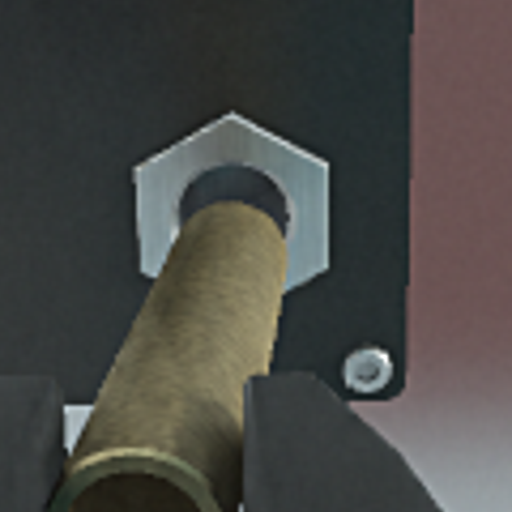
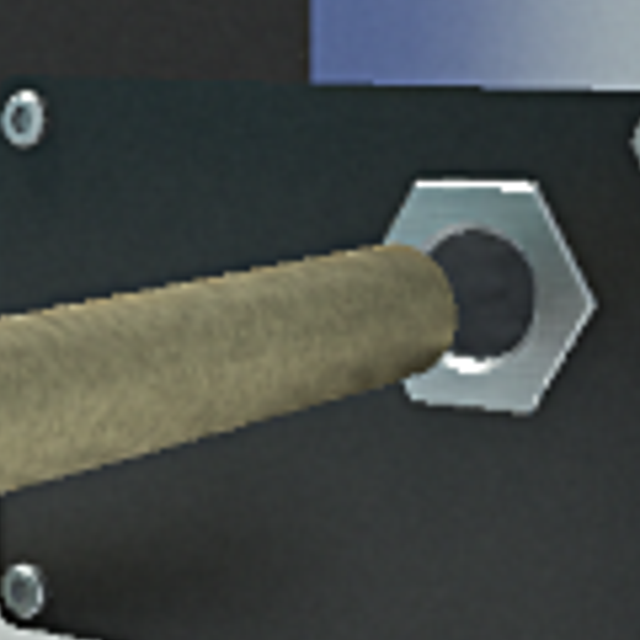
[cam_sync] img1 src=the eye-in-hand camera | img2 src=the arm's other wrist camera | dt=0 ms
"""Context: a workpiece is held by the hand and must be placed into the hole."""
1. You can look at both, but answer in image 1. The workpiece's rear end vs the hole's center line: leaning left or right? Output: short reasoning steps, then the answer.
Leading end at (230, 258)
50 mm back along its center line: (188, 384)
If it were straight, that would be at (226, 460)
The difference has a component of 39.6 px left
At about 10.71 px/mm, that's 39.6 / 10.71 = 3.7 mm
Its rear end leans asin(3.7 / 50) = 4° that way, so its leading end points right
So: Left
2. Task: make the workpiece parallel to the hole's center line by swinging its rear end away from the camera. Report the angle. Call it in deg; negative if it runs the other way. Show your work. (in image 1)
If it were straight, the workpiece would be seen about 22° from end-on
It's seen about 14° from end-on
Its rear end leans 22 - 14 = 8° toward the camera, so its leading end points away from the camera
So: 8
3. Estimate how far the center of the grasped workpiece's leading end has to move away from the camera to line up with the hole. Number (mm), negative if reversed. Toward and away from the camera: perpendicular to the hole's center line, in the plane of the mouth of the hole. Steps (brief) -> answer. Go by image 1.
Image 1: leading end at (230, 258), hole at (233, 220)
Image 2: leading end at (399, 310), hole at (471, 296)
Let g be the gap along the axis, d the offset away from image 1's camera, and s the offset to the right in image 1
s ≈ -0.3 mm
In image 1 it looks 4.7 mm out along the axis: 0.36 g + 0.93 d = 4.7
In image 2 it looks 7.6 mm out along the axis: 0.43 g - 0.87 d - 0.23 s = 7.6
Solving: g = 15.6 mm, d = -1.0 mm
So: 1.0
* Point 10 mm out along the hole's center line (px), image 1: (232, 249)
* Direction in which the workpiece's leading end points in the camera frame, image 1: [0.08, -0.17, 0.98]
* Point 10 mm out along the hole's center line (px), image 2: (432, 303)
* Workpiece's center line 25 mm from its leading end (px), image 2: (246, 347)
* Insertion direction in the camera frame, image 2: [0.36, 0.02, 0.93]
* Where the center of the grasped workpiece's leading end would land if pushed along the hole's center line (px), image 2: (463, 298)
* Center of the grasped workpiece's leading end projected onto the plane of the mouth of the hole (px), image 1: (230, 213)
